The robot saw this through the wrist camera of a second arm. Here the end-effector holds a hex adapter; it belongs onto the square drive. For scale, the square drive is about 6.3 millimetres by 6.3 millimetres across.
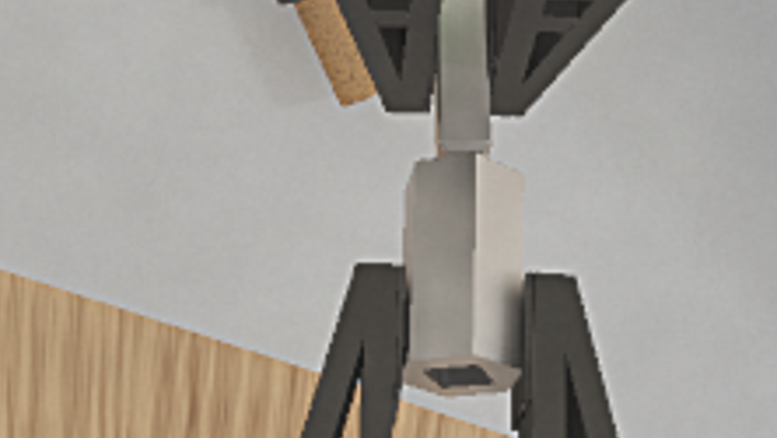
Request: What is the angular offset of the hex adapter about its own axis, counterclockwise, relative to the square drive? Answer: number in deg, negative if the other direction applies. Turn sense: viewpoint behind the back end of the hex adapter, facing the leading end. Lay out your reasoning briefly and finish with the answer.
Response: Across its leading end, its midline runs from [408, 187] to [520, 172]
Matched to the square drive, that would run from [404, 176] to [522, 183]
So it's rolled about 24° counterclockwise
=> 24
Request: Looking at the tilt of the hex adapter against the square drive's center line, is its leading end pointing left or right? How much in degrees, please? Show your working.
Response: Leading end at [463, 179]
20 mm back along its center line: [460, 335]
If it were straight, that would be at [467, 333]
The difference has a component of 7.4 px left
At about 8.72 px/mm, that's 7.4 / 8.72 = 0.8 mm
Its back end leans asin(0.8 / 20) = 2° that way, so its leading end points right
=> right, 2°
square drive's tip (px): [463, 159]
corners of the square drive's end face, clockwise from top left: [443, 148], [487, 149], [482, 170], [439, 169]
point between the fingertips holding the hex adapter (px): [461, 288]
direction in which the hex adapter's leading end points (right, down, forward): [0.04, -0.96, 0.29]
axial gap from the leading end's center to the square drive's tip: 2.7 mm
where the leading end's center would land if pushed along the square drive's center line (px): [463, 160]
